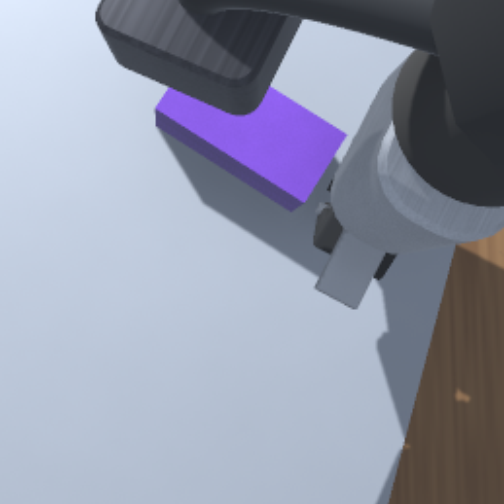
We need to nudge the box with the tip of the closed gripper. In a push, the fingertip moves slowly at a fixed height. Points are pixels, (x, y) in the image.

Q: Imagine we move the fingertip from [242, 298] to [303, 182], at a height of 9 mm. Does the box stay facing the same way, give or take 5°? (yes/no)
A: no
